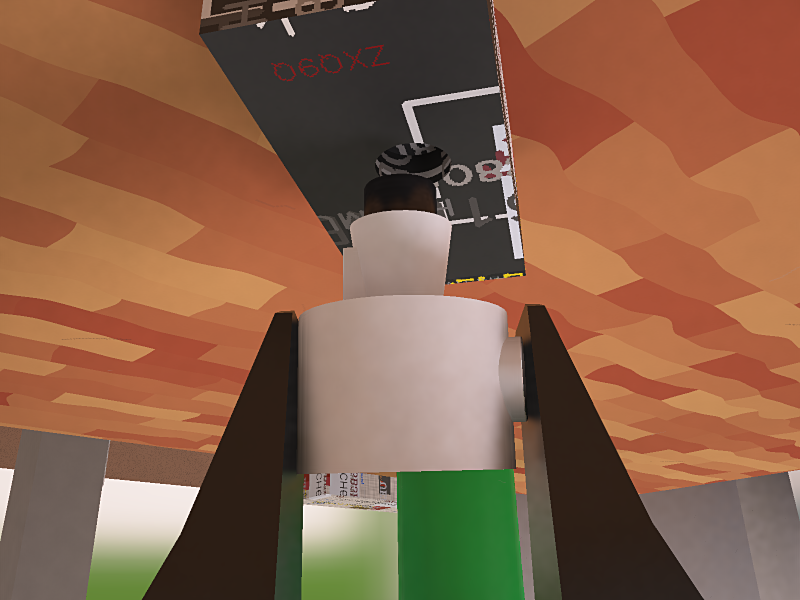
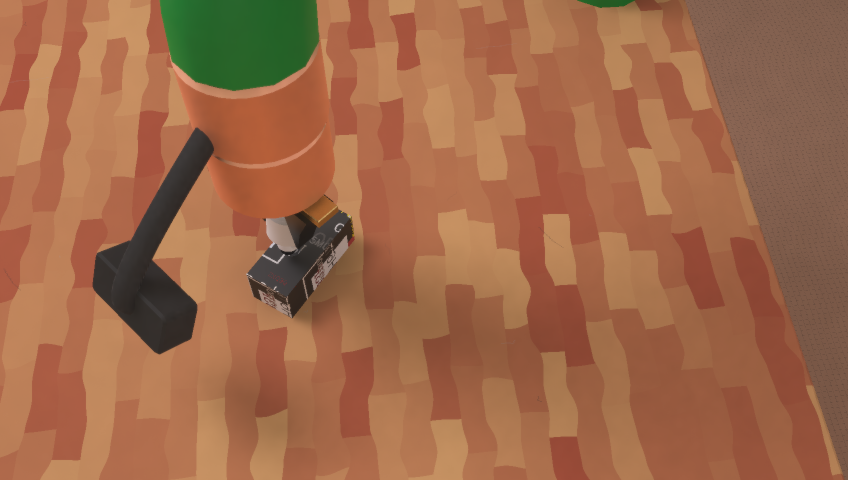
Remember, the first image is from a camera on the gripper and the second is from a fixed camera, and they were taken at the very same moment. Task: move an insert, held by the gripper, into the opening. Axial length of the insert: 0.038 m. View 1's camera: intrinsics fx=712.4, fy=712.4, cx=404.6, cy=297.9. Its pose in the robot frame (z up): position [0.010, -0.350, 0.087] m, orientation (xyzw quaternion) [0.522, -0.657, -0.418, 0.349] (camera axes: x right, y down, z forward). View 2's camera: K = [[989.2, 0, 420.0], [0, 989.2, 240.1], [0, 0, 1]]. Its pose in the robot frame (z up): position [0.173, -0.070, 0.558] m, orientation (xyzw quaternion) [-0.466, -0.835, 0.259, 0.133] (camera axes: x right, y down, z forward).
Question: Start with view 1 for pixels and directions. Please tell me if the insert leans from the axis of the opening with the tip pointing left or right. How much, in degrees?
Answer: 0°
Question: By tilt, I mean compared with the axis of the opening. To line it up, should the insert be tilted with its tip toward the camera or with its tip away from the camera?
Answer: Tilt it 10° with its tip away from the camera.
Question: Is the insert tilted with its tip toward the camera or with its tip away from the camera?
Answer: It's tilted 10° with its tip toward the camera.
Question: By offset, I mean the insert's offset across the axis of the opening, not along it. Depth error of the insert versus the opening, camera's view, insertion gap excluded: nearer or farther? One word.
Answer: nearer
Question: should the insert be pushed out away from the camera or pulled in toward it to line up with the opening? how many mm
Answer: pushed out away from the camera, 4.5 mm
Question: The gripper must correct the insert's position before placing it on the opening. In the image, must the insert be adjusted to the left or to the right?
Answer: To the right
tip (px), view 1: (399, 187)
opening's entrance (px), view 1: (413, 166)
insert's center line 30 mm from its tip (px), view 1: (405, 410)
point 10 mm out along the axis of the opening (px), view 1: (415, 226)
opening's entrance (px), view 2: (292, 249)
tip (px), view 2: (287, 249)
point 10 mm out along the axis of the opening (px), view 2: (290, 240)
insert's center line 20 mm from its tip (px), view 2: (288, 228)
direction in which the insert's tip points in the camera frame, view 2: [-0.11, 0.66, 0.75]
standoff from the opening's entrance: 6.5 mm
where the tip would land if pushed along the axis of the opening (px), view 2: (289, 255)
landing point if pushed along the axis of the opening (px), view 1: (398, 147)
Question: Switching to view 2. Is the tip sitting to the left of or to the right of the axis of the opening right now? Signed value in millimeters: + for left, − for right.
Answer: 2.8
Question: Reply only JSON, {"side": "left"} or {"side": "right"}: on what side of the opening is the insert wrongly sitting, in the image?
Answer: {"side": "left"}
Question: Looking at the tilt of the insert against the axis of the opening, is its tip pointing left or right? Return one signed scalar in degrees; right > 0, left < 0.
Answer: -9
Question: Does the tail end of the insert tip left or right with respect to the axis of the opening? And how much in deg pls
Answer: right, 9°
